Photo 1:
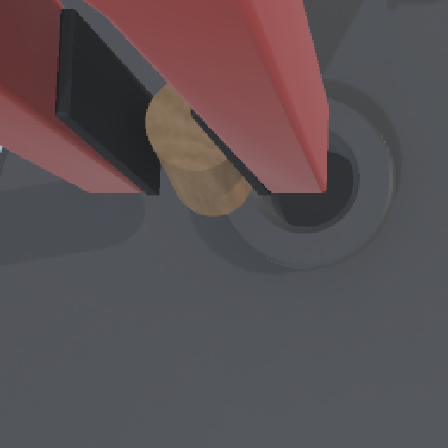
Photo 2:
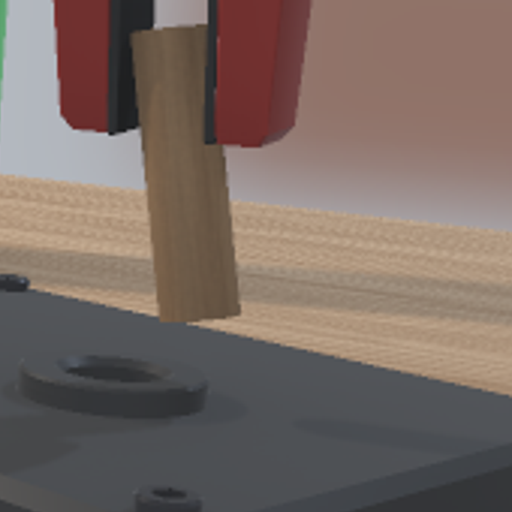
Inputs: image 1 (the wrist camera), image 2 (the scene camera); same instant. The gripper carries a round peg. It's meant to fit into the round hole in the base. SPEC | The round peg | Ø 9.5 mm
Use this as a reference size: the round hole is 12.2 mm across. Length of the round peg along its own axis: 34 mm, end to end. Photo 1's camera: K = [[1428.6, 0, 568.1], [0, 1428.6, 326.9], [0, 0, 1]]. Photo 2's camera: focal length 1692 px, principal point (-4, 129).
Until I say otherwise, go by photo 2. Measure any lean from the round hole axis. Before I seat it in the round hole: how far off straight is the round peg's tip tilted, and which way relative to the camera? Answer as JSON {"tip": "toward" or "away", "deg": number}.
{"tip": "toward", "deg": 4}

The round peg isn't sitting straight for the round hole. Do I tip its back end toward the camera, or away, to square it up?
Toward

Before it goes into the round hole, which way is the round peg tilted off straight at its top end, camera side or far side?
Far side

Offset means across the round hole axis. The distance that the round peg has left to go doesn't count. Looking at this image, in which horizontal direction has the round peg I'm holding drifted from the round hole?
To the right.

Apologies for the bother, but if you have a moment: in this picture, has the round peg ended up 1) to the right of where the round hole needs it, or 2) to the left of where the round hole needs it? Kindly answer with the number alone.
1

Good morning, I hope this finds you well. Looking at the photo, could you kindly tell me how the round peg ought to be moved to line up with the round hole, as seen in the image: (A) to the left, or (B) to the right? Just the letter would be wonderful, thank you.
A

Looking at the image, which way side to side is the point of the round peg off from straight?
Right

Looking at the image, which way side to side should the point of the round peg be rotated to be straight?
Left

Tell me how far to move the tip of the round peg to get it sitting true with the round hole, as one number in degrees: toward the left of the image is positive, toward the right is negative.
10°

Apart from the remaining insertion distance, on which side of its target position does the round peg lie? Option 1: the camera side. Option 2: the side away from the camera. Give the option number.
1

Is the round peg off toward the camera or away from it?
toward
